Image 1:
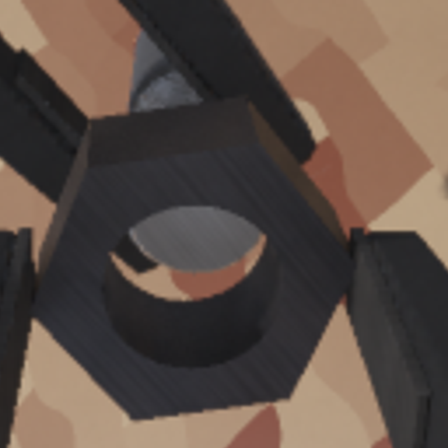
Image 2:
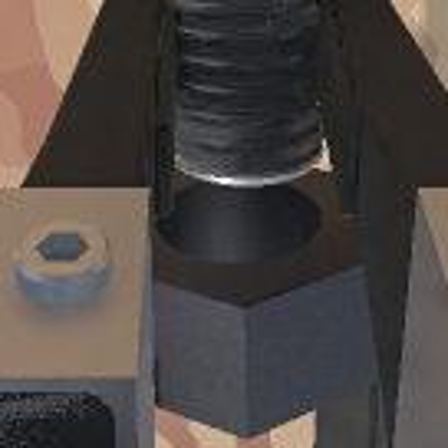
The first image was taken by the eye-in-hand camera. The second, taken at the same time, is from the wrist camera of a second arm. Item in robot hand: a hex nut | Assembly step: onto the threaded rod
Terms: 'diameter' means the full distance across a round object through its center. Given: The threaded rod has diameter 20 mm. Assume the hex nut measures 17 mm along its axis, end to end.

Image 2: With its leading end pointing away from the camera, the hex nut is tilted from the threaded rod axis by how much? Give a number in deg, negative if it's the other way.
-1.4
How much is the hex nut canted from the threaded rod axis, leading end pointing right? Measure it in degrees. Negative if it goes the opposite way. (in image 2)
-1.8
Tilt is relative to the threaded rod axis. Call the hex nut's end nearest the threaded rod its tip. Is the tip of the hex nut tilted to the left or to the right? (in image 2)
The tip is tilted to the left.
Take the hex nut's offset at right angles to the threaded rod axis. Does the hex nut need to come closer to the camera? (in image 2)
No.
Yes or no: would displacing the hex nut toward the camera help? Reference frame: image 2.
No
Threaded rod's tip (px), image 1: (197, 209)
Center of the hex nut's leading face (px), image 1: (186, 227)
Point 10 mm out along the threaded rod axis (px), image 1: (198, 241)
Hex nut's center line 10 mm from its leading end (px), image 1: (190, 262)
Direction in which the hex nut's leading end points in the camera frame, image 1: [-0.04, -0.40, 0.92]
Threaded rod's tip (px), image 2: (243, 151)
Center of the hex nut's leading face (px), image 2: (238, 216)
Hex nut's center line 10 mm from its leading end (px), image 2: (240, 288)
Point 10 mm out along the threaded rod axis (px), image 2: (242, 225)
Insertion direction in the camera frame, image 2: [0.00, -0.96, -0.27]
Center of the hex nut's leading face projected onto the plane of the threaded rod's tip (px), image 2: (238, 157)
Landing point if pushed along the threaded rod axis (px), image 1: (185, 203)
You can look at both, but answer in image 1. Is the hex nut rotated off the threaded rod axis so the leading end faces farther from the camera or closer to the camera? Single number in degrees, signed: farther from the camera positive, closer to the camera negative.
0.0
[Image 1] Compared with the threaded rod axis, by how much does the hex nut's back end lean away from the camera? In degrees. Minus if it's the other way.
0.0
